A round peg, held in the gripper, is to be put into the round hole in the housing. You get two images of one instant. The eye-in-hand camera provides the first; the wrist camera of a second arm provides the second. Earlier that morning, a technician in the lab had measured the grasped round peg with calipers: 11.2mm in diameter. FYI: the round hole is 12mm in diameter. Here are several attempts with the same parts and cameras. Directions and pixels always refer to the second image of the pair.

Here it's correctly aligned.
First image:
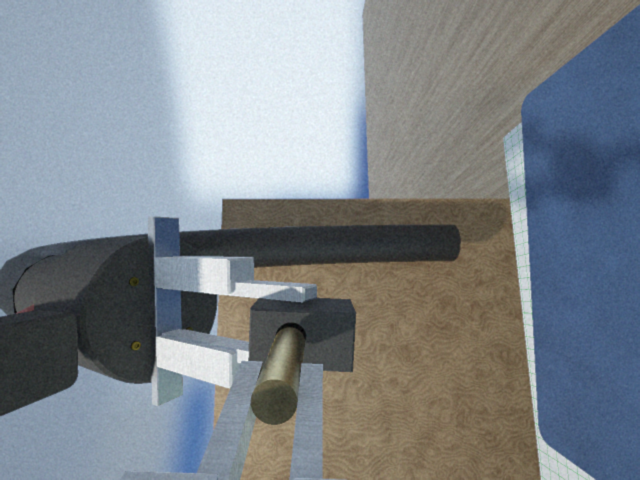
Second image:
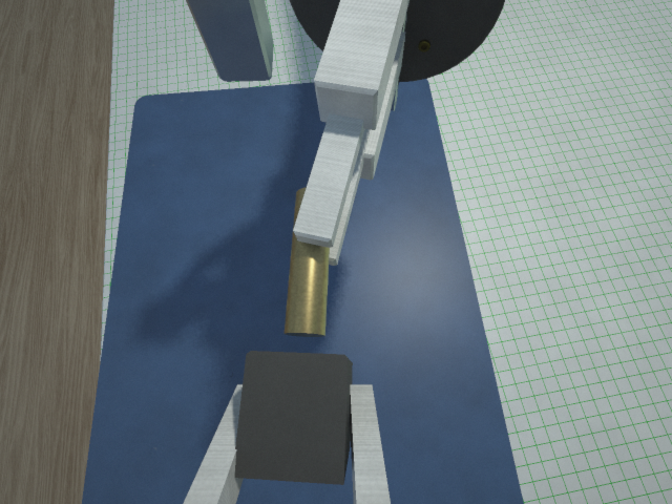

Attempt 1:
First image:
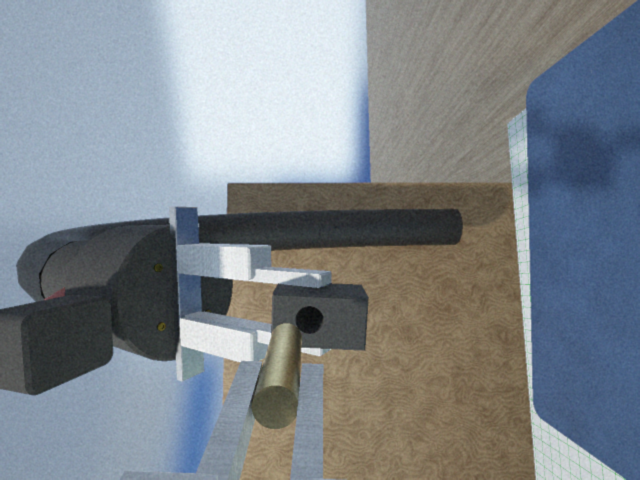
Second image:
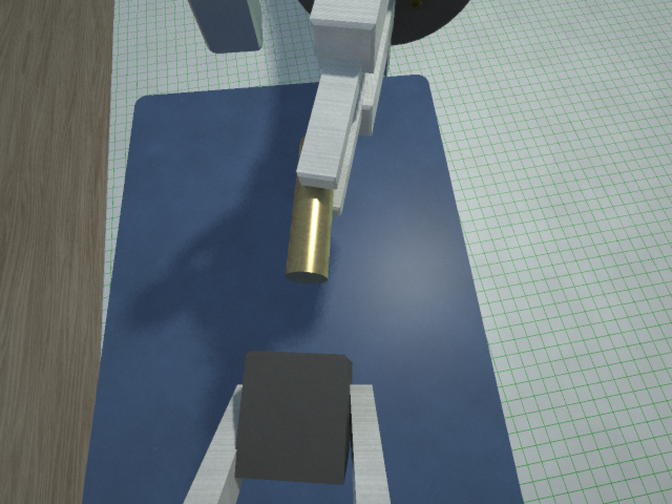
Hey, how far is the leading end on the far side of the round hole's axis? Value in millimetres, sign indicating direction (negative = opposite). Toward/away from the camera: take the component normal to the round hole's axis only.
-7.7
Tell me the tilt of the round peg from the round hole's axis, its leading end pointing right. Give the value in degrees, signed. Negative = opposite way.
-1
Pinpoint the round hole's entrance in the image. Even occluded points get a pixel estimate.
(303, 355)

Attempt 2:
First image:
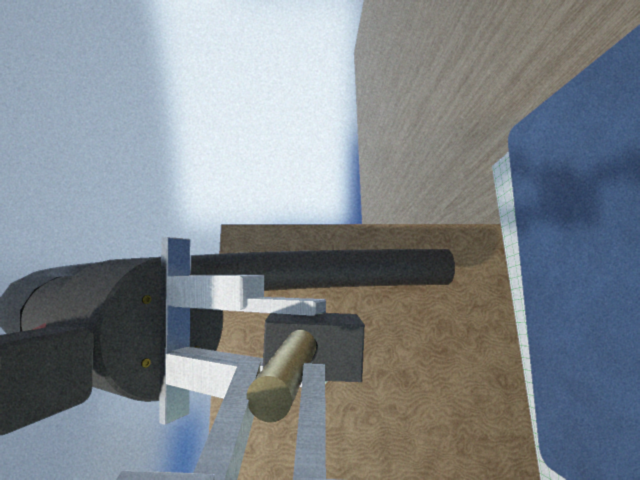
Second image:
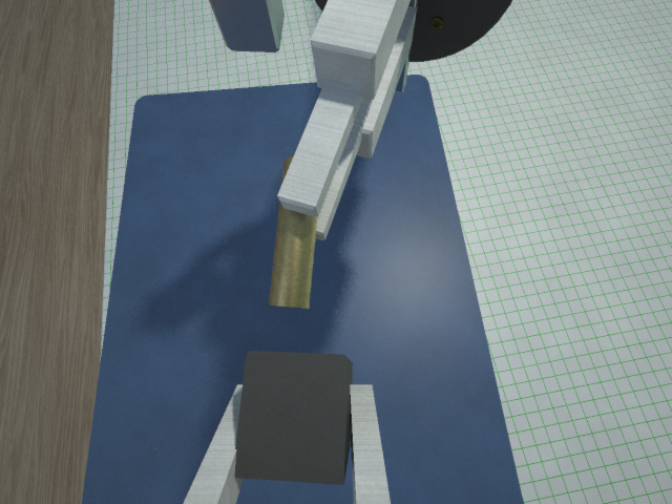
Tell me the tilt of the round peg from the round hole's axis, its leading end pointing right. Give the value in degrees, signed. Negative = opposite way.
-1
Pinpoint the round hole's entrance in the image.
(303, 355)

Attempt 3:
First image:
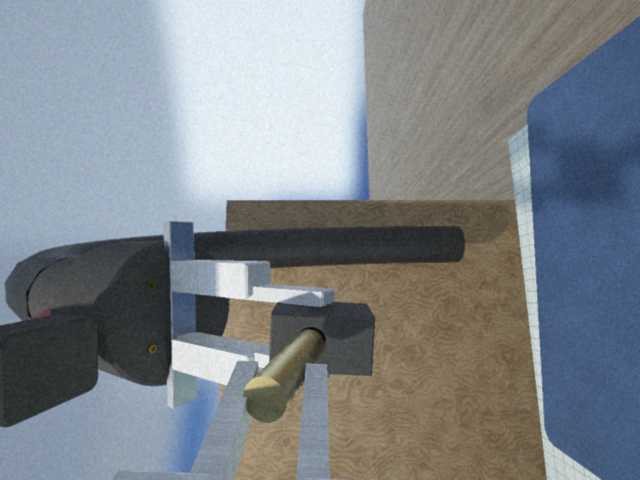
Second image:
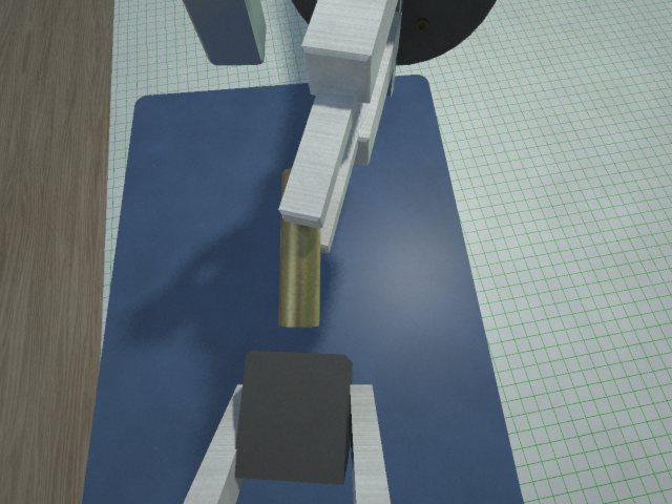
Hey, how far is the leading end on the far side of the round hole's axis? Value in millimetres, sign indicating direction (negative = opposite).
-0.3
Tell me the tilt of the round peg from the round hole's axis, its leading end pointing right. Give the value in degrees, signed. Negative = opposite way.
3
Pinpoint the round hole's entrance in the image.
(303, 355)

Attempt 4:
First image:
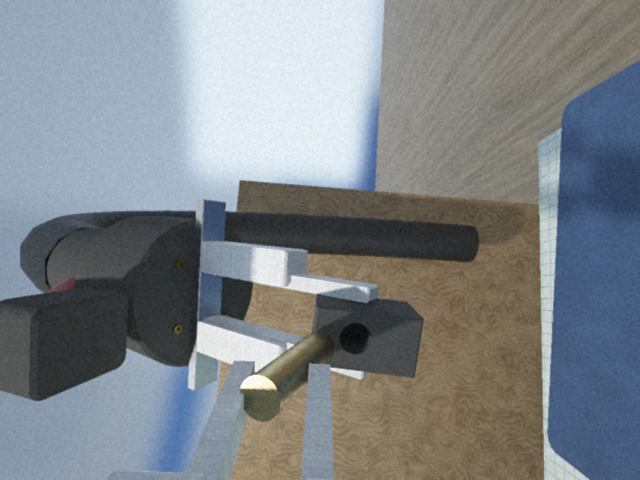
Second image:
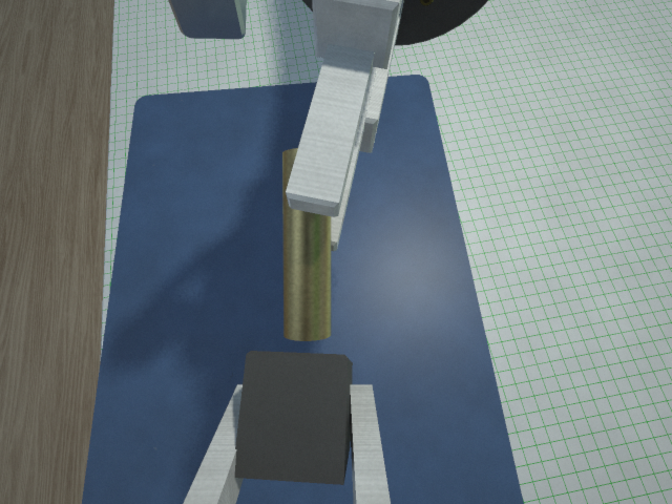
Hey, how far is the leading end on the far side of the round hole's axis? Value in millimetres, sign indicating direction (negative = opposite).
-13.2
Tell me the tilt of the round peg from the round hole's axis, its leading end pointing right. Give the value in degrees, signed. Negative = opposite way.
4
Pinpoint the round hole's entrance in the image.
(303, 355)

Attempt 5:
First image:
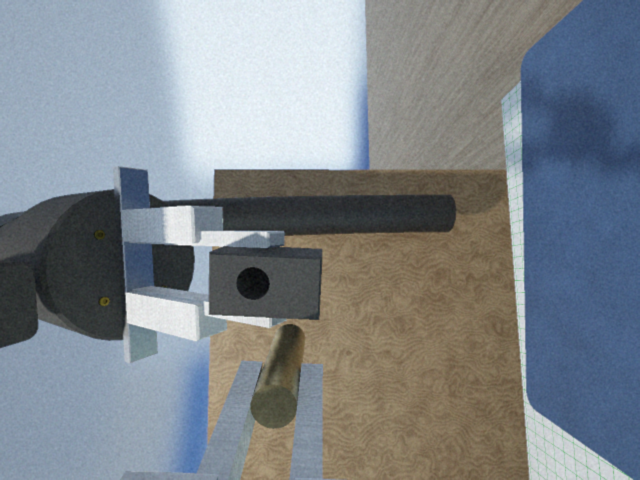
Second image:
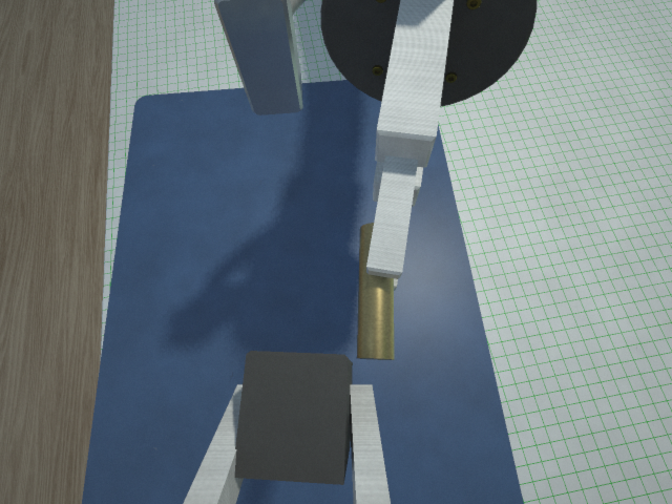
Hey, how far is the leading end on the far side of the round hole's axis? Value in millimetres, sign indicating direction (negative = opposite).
12.7
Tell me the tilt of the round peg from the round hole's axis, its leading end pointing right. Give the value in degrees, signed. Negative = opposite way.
0
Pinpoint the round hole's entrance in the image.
(303, 355)
